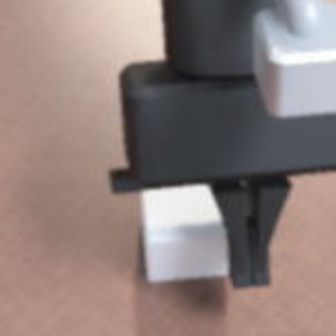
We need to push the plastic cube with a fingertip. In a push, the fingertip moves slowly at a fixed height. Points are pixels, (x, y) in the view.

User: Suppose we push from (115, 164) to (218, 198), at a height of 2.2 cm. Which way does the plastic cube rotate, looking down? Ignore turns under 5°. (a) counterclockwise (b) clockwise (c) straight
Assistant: b
